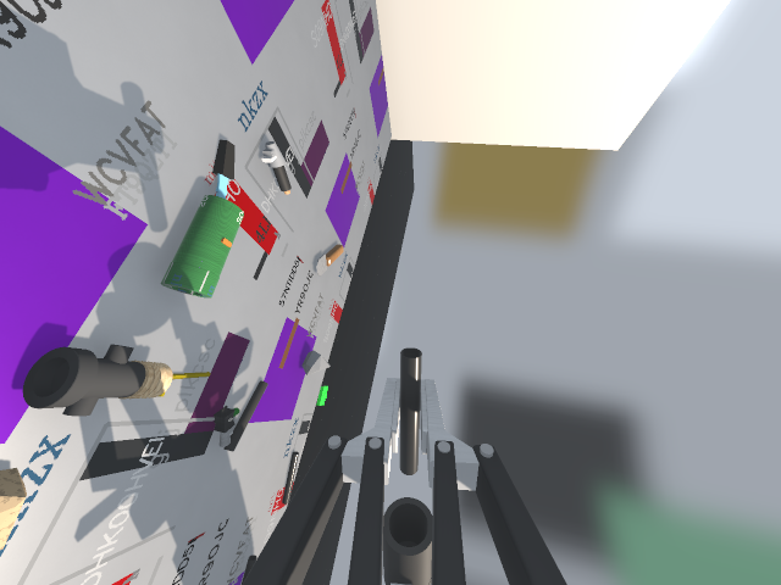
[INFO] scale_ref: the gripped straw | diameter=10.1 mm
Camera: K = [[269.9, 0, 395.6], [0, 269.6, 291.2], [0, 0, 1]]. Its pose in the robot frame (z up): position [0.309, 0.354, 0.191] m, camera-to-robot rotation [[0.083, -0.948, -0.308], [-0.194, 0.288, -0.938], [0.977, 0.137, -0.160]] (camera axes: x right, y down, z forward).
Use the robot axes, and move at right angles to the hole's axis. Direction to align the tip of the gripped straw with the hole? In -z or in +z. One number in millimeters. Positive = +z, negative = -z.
2.4
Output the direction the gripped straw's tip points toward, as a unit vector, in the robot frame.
[-1.00, 0.00, 0.08]
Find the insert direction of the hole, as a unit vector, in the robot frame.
[-1.00, 0.00, 0.09]
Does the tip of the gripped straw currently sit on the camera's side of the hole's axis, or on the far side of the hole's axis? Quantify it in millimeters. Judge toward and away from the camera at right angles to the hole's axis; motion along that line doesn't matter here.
16.0 mm to the far side
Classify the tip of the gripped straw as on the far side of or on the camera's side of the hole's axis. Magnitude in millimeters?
16.0 mm to the far side
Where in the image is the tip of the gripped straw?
(408, 466)
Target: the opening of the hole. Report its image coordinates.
(408, 523)
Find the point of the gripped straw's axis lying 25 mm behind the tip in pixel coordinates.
(409, 430)
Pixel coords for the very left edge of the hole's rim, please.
(388, 522)
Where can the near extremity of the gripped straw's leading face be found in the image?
(408, 475)
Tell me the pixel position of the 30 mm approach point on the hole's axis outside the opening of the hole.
(409, 479)
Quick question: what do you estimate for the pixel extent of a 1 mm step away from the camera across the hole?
2.2
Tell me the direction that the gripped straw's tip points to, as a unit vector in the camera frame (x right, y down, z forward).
[0.00, 0.96, 0.29]
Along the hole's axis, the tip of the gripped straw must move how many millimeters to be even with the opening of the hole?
19.2 mm
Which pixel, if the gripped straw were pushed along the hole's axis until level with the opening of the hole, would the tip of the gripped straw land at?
(408, 492)
